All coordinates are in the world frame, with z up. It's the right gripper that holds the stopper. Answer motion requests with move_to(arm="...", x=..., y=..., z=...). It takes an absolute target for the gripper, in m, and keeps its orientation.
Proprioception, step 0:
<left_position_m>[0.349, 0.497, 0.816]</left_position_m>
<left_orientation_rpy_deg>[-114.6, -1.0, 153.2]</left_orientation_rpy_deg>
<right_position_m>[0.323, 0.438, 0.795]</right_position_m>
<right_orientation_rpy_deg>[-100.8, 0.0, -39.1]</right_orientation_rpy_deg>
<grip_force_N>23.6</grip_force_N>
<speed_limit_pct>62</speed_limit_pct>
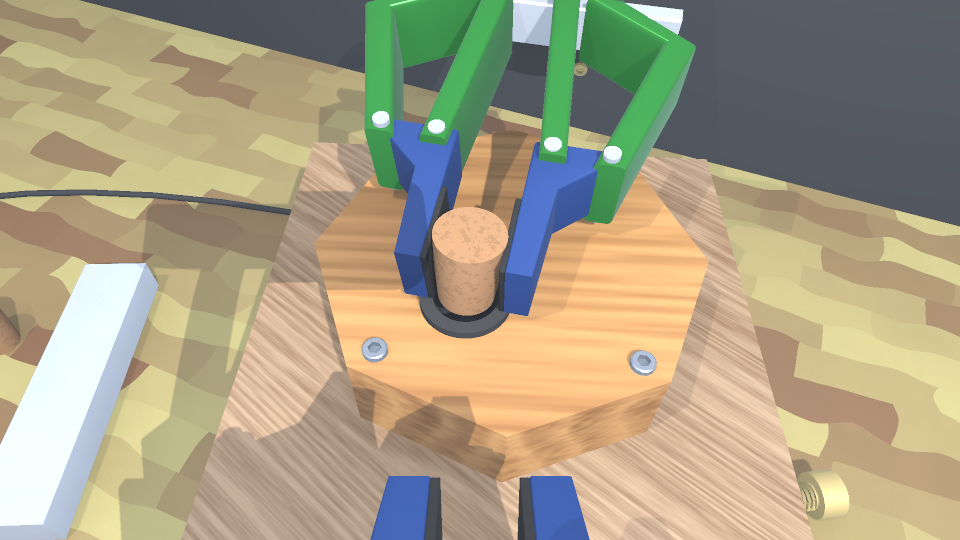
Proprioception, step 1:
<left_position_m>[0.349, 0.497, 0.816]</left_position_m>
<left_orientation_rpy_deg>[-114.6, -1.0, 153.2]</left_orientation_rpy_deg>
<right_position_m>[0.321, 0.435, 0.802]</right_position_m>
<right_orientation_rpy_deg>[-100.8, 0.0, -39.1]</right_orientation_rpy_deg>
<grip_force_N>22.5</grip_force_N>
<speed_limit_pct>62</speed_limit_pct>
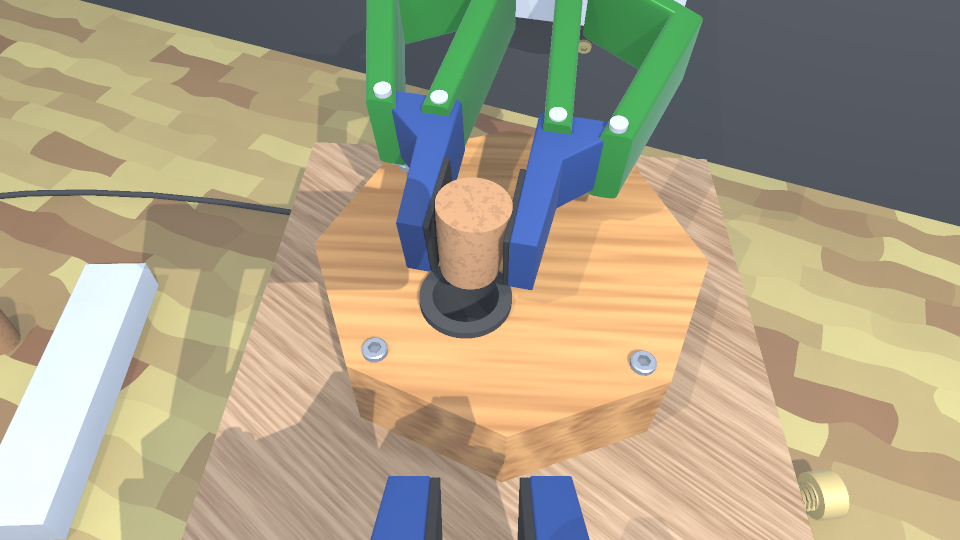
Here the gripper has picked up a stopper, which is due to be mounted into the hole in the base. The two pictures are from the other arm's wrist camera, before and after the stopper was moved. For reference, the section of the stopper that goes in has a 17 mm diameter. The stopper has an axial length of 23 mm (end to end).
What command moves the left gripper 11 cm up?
move_to(arm="left", x=0.349, y=0.497, z=0.926)
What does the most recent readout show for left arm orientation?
[-114.6, -1.0, 153.2]
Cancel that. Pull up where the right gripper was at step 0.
[0.323, 0.438, 0.795]
